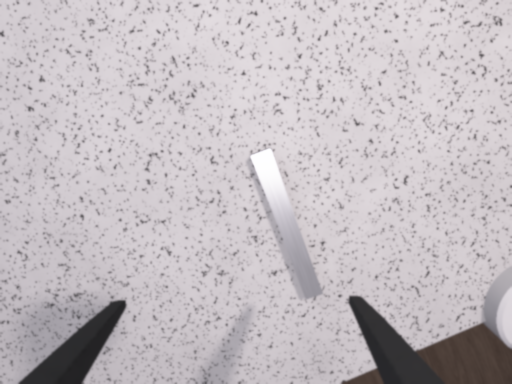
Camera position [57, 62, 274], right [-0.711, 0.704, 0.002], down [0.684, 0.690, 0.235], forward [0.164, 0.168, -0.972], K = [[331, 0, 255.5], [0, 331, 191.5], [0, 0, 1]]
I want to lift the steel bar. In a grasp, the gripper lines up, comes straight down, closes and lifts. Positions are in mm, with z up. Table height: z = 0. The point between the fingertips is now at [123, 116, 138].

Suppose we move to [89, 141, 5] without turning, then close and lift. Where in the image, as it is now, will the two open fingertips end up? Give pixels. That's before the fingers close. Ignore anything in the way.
[234, 208] and [355, 206]

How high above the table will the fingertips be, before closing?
5 mm

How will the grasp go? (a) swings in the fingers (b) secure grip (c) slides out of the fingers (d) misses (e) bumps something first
b
